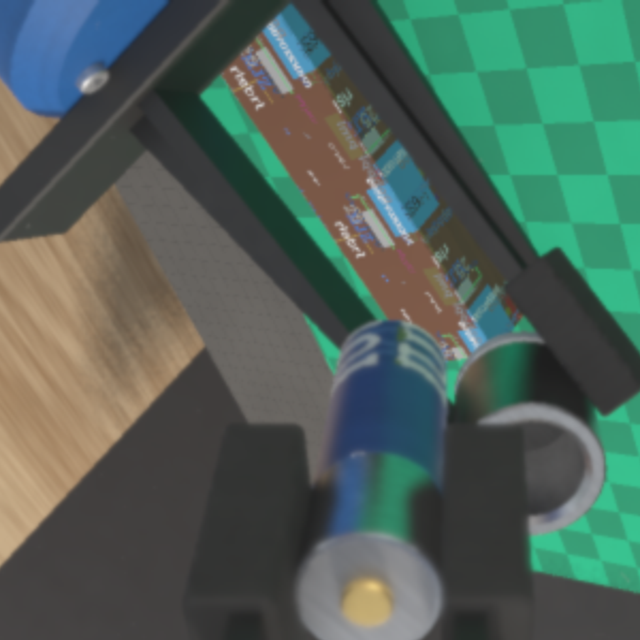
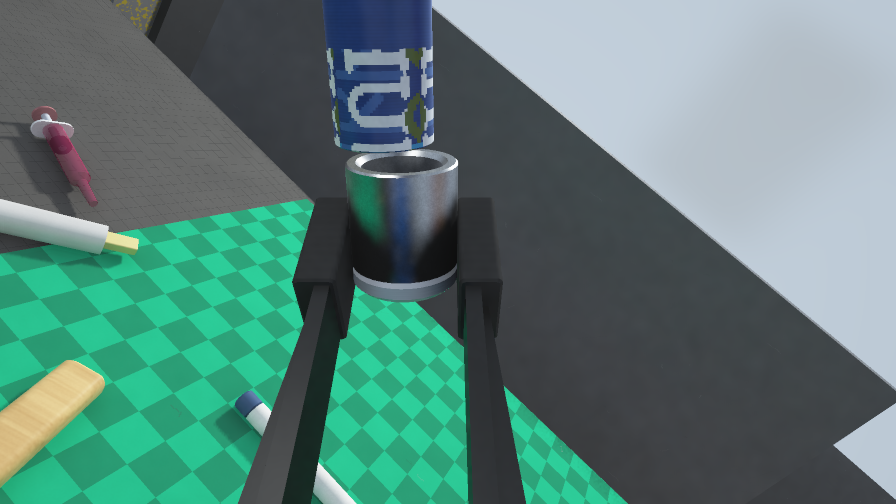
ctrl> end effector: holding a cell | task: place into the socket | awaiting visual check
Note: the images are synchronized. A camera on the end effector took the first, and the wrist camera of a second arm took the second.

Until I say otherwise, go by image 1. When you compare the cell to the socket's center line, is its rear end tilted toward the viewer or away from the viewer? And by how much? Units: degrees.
0°
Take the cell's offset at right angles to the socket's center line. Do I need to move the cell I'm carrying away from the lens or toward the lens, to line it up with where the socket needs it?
I need to move it away from the lens.
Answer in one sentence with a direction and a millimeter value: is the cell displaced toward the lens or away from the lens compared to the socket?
It is displaced 21.9 mm toward the lens.
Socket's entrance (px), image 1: [530, 473]
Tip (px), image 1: [392, 369]
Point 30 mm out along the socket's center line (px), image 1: [542, 594]
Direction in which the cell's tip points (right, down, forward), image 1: [-0.02, -0.55, 0.83]
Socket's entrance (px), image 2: [401, 160]
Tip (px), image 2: [384, 143]
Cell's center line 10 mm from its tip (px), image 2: [381, 71]
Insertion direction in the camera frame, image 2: [0.00, 0.92, 0.40]
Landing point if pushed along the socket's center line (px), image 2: [387, 207]
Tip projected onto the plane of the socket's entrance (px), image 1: [396, 338]
